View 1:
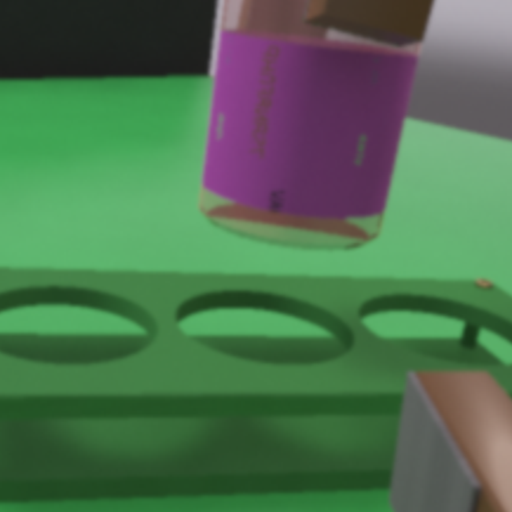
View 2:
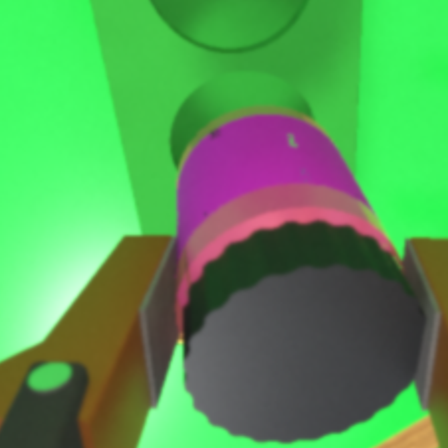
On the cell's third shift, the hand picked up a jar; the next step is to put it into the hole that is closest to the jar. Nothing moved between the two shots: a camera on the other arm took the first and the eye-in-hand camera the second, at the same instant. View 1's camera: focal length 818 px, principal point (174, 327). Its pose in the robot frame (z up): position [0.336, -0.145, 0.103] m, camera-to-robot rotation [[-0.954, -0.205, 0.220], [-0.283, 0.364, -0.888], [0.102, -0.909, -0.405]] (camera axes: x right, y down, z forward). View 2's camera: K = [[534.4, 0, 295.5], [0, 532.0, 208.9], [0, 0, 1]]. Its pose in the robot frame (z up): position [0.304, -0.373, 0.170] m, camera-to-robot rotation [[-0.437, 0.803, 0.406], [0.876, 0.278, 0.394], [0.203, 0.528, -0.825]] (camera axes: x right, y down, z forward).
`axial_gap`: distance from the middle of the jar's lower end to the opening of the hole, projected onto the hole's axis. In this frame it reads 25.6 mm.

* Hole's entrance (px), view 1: (264, 324)
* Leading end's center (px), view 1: (287, 224)
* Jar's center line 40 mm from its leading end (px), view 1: (318, 43)
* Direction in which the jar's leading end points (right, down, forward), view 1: [-0.11, 0.92, 0.38]
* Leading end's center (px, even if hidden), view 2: (260, 180)
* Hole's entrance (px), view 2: (245, 143)
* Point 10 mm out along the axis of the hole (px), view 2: (249, 158)
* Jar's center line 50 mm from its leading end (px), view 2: (295, 311)
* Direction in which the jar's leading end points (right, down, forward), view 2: [-0.18, -0.52, 0.84]
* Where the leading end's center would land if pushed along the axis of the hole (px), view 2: (247, 138)
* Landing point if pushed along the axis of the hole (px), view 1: (270, 325)

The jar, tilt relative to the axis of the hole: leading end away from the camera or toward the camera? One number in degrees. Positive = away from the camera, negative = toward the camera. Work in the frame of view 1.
-1

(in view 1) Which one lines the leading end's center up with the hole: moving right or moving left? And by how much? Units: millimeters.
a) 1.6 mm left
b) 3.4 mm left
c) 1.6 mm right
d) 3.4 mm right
a
